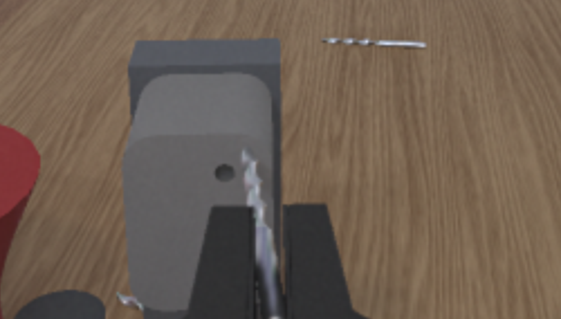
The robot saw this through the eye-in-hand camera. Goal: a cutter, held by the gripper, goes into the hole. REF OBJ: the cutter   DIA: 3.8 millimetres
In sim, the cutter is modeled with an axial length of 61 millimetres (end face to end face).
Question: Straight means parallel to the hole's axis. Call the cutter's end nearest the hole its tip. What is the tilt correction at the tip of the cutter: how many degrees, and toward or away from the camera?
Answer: 5° toward the camera

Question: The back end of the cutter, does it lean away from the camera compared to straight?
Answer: No

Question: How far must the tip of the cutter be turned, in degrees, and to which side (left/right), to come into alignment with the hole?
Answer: 4 degrees, right

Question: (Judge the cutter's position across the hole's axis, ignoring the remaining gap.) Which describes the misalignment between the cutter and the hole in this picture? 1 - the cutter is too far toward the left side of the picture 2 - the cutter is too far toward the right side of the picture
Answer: 2

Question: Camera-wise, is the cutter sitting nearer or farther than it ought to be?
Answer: nearer

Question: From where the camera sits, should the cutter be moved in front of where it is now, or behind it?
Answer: behind
